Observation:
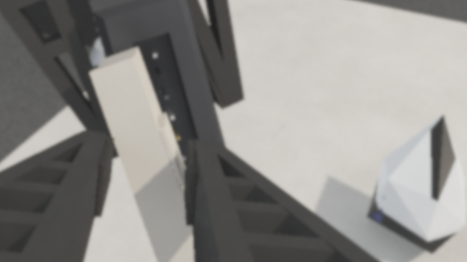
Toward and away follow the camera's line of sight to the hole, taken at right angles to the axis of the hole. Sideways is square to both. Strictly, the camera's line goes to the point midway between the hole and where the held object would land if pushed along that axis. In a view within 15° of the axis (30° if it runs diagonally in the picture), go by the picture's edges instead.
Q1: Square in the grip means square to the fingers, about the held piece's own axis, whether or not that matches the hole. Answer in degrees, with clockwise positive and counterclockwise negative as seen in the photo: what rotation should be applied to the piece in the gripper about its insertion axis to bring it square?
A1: +25°
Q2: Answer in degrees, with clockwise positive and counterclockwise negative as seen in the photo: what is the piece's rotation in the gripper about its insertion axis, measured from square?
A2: -25°
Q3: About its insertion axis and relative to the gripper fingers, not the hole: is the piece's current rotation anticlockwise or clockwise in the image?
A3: anticlockwise
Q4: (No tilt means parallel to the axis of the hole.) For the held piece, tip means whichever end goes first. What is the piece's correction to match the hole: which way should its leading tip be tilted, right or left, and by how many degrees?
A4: Left, 6 degrees
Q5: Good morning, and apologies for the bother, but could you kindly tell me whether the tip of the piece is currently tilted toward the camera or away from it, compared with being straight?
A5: Away
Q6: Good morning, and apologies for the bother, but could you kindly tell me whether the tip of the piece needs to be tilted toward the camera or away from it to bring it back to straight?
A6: Toward
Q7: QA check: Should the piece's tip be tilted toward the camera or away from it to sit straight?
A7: The tip should be tilted 8° toward the camera.
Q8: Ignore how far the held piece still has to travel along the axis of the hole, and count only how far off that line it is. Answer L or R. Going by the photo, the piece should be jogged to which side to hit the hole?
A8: R
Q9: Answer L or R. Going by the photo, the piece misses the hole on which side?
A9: L
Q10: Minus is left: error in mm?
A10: -5 mm
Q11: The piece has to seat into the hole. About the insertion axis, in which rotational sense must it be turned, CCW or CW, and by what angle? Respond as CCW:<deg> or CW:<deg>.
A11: CW:4
